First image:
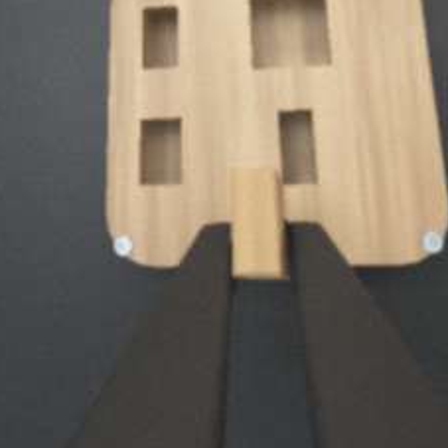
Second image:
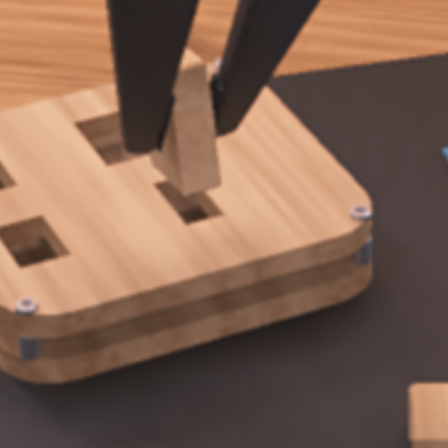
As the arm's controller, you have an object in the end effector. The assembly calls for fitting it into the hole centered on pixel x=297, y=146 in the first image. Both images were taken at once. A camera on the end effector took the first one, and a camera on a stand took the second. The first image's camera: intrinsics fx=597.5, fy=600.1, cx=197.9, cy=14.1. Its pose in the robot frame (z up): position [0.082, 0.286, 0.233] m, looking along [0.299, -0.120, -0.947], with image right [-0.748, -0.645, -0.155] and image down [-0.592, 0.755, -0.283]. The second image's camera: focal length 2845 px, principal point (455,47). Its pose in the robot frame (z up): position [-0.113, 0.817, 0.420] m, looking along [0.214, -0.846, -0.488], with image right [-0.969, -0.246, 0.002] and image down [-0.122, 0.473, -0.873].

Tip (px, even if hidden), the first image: (267,233)
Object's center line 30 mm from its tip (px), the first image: (255,220)
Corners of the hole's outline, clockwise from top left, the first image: (277,110), (312,108), (318,184), (282,185)
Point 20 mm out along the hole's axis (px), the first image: (297,140)
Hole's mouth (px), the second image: (188,199)
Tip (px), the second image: (186,177)
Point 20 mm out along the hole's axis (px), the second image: (184,126)
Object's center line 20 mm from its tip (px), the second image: (175,97)
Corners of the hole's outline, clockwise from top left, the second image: (152,183), (190,173), (225,214), (186,225)
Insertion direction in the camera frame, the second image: [0.00, 0.87, 0.49]
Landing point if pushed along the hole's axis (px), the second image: (190,253)
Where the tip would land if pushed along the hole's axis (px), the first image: (270,228)
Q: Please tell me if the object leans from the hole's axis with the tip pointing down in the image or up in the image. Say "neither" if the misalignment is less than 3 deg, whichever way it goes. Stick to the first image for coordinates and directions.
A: Down
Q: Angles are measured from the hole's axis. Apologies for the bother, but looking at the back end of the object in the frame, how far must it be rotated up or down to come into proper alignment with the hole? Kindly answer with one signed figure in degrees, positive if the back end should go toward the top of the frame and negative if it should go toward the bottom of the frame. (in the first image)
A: -8°
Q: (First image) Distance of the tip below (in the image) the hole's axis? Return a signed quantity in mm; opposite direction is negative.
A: 21.9
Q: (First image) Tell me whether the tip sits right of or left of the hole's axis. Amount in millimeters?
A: Left, 8.2 mm
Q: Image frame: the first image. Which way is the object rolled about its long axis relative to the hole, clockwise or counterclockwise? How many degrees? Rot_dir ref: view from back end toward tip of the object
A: 0 deg
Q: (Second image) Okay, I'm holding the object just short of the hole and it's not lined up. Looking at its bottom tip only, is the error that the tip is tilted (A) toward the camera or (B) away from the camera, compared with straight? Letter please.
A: A
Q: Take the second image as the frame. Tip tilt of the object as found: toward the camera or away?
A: As found, the tip is tilted 7° toward the camera.
